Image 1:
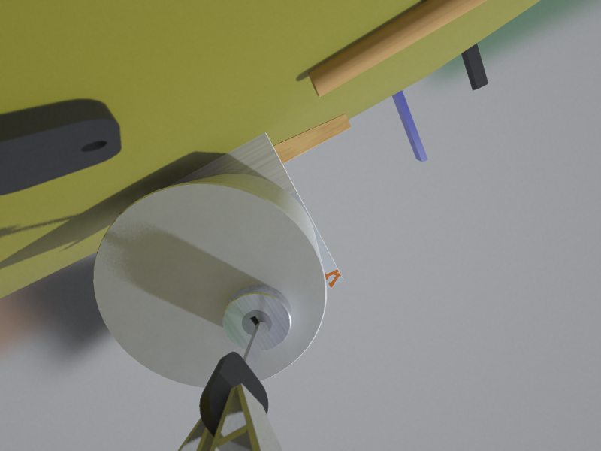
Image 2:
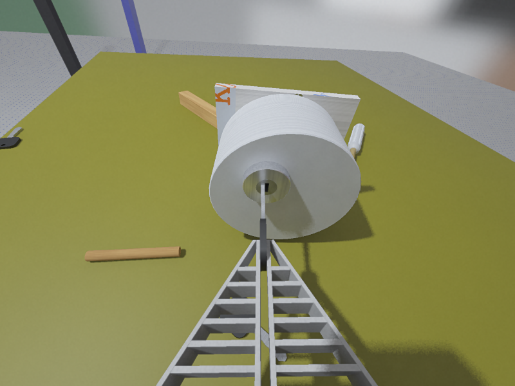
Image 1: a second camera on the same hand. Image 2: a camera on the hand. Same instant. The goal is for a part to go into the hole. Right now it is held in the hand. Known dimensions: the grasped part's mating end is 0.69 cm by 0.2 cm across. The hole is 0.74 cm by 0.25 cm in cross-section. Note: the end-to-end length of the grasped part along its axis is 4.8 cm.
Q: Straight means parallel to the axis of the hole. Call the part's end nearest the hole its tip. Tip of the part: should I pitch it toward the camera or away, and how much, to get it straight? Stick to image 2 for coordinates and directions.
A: Away, 7°
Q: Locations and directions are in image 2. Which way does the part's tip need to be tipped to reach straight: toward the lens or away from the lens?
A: Away from the lens, by 7°.
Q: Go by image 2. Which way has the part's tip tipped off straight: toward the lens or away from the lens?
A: Toward the lens, by 7°.
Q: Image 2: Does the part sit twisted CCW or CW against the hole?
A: It sits twisted 6° CCW.
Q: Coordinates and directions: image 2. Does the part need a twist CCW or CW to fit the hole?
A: It needs a 6° twist CW.
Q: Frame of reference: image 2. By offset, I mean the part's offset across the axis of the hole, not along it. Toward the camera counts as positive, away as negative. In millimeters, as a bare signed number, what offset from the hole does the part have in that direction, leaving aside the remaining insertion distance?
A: 3
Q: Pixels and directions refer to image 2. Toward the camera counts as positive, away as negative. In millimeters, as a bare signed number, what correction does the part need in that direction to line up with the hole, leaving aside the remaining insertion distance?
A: -3
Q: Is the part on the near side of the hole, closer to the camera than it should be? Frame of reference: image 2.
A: Yes
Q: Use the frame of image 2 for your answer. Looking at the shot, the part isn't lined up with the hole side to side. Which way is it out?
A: Left
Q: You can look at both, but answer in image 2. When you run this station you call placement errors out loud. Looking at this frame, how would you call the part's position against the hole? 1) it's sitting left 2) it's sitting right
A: 1
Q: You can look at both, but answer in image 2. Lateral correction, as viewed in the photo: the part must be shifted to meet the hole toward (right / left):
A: Right
